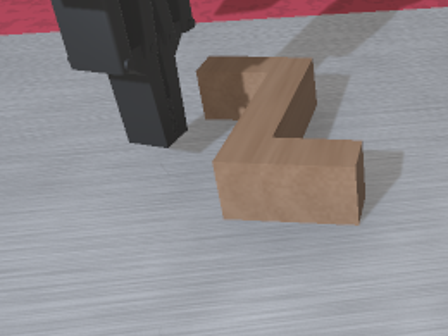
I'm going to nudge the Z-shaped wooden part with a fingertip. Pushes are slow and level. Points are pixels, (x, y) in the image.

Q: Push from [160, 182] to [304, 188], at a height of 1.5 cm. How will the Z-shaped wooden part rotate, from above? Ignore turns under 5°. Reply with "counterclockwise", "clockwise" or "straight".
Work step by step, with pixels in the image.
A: In the image, it goes mostly right.
The center of mass is at [273, 128].
The push's line passes below the center of mass.
Pushing right, below the center of mass, turns it counterclockwise.
Answer: counterclockwise
